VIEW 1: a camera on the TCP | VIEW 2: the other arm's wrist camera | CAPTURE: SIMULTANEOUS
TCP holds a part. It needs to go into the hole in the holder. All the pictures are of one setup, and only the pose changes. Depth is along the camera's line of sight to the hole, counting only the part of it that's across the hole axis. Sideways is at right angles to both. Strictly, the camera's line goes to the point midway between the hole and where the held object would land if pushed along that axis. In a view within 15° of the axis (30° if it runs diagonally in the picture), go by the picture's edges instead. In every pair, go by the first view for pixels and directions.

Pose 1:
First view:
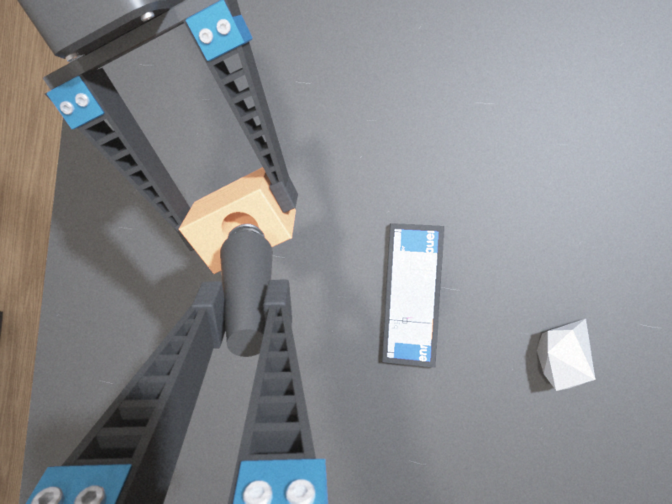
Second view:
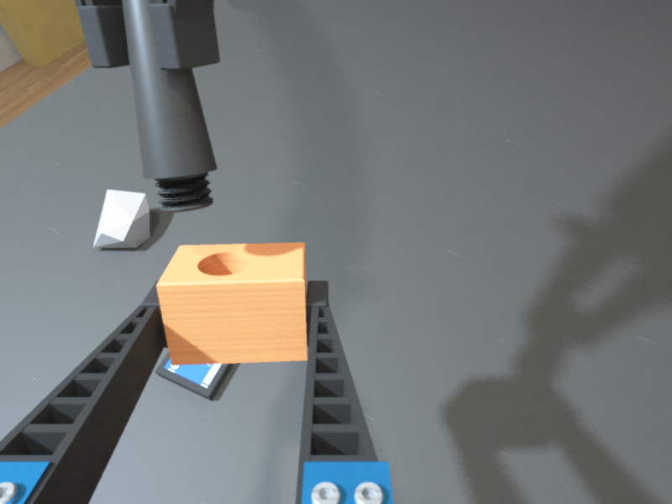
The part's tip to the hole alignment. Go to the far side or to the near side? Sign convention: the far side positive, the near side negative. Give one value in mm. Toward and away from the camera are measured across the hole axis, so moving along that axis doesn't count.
8.1

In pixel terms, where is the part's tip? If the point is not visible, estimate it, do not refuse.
(246, 238)

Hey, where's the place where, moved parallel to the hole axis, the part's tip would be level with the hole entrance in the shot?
(253, 216)

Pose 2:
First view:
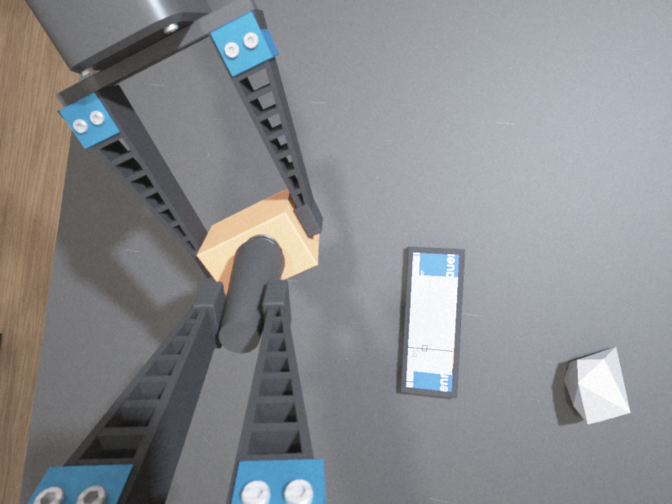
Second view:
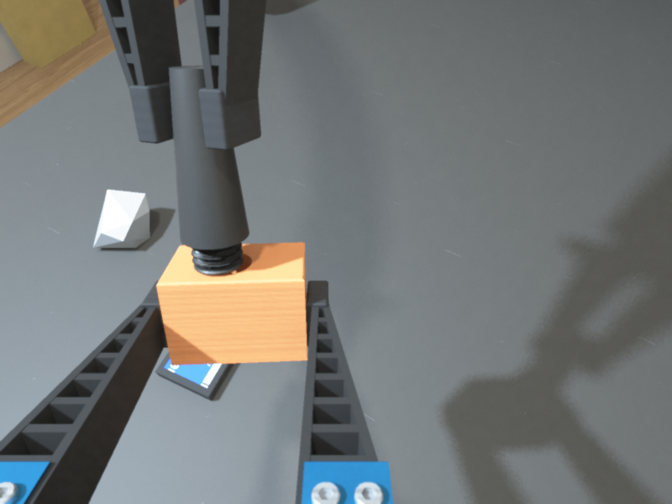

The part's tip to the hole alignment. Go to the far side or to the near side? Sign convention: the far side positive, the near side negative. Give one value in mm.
2.7

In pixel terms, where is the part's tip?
(262, 249)

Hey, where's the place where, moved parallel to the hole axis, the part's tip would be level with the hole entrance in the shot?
(263, 249)

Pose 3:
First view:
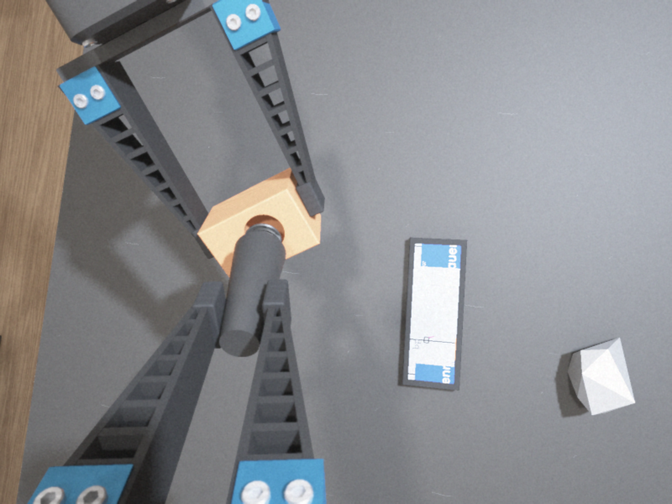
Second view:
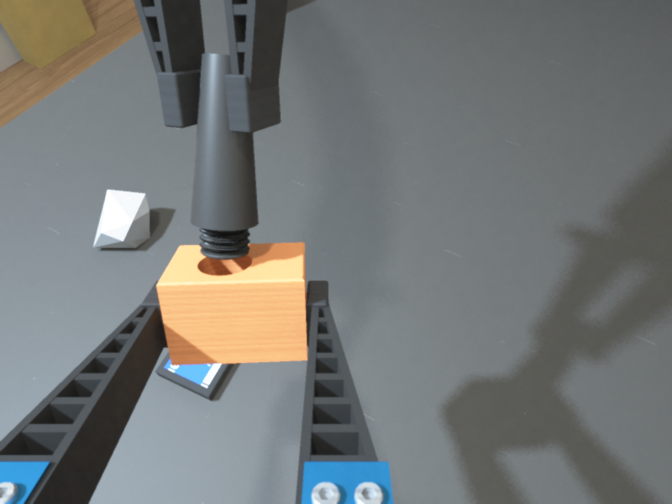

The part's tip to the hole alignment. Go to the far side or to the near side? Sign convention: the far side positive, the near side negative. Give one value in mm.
-0.6

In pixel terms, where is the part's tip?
(263, 238)

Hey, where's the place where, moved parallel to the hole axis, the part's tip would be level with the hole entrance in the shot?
(264, 234)

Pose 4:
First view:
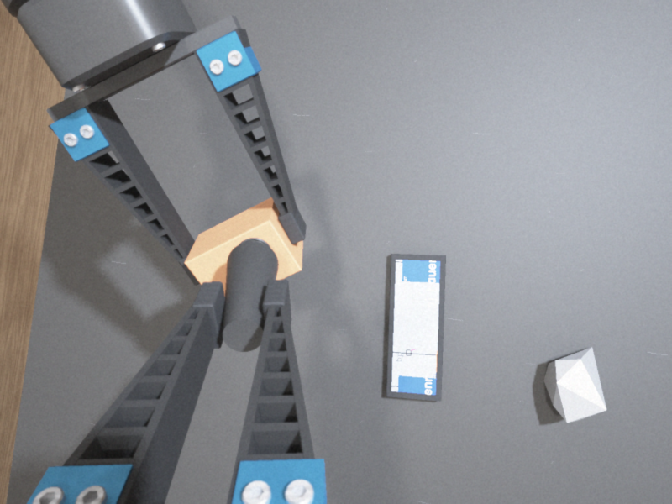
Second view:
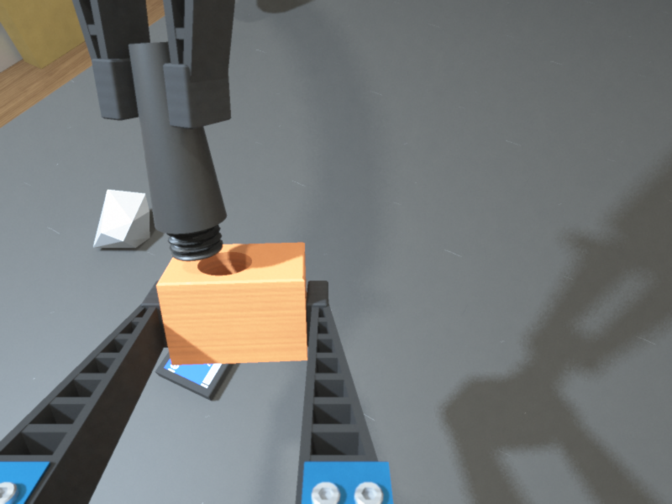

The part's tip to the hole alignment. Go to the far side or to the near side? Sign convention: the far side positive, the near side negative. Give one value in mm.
8.2

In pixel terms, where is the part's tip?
(254, 253)

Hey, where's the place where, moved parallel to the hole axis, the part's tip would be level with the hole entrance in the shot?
(256, 246)
